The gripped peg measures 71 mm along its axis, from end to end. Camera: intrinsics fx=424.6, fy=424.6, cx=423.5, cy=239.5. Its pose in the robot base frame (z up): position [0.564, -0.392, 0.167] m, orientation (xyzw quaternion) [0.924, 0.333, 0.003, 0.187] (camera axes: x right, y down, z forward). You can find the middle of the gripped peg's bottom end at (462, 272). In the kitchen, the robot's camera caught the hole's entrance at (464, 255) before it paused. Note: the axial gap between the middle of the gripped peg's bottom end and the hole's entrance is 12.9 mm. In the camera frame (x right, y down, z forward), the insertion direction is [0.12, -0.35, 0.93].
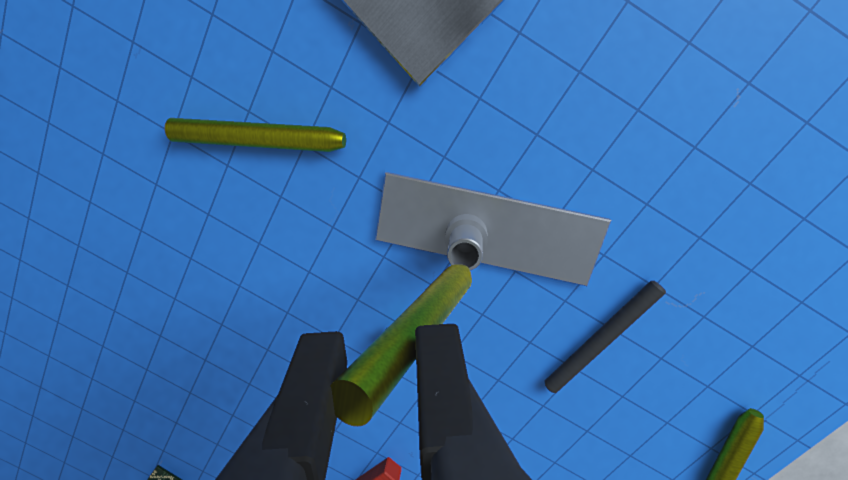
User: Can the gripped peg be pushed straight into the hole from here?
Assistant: No. Swing the gripped peg's rear end 15.0° right and 3.3° away from the camera, pivoting on its tip. Shift the gripped peg 0.8 mm towards the camera. Then guide it straight in.
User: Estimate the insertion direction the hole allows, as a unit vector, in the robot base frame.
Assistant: [0.00, 0.00, -1.00]
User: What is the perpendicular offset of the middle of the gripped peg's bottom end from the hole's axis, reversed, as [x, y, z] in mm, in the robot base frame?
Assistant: [-0.3, 0.8, 0.0]
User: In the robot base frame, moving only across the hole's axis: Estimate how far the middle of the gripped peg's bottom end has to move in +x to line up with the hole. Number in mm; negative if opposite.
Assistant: -0.3
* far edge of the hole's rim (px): (463, 268)
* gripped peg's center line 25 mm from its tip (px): (436, 302)
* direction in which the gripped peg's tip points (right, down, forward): [0.37, -0.26, 0.89]
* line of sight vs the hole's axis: 22.5°
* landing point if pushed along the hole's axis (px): (463, 257)
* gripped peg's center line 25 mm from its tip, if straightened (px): (459, 311)
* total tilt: 15.3°
